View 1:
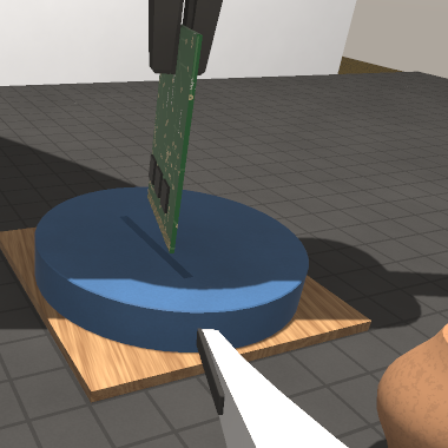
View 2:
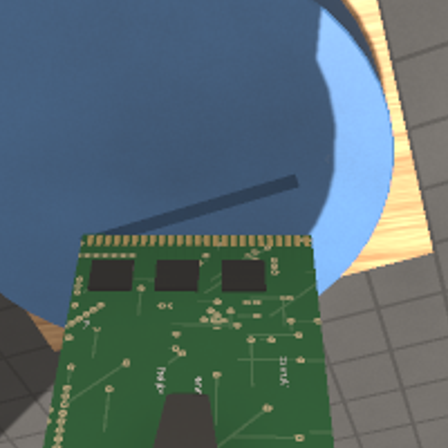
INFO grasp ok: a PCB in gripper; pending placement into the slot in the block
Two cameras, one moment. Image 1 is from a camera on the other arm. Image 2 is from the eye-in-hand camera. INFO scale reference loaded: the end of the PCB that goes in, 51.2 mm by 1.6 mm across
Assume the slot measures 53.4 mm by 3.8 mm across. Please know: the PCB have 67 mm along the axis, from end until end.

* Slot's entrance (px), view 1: (152, 244)
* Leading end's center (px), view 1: (159, 222)
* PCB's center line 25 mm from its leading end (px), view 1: (166, 156)
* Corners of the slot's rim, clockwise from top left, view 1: (118, 216), (127, 215), (193, 276), (184, 278)
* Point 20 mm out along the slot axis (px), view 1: (158, 195)
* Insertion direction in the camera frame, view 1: [-0.06, 0.85, 0.52]
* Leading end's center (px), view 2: (196, 237)
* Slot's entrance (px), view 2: (186, 213)
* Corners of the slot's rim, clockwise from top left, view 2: (79, 238), (295, 173), (299, 186), (86, 249)
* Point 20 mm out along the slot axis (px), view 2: (185, 270)
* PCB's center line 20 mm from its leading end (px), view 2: (193, 297)
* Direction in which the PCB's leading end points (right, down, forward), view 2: [0.06, -0.71, 0.70]
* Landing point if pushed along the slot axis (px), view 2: (196, 209)
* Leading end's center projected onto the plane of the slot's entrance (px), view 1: (156, 246)

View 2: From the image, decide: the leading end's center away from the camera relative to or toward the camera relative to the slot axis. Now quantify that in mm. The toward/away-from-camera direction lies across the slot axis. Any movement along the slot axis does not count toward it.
Toward, 1 mm

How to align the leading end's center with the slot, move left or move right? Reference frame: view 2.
Left

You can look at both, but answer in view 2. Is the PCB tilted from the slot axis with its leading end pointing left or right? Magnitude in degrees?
Right, 1°

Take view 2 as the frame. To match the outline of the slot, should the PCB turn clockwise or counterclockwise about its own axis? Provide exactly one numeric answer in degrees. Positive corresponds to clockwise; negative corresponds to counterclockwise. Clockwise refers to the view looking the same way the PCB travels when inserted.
-19
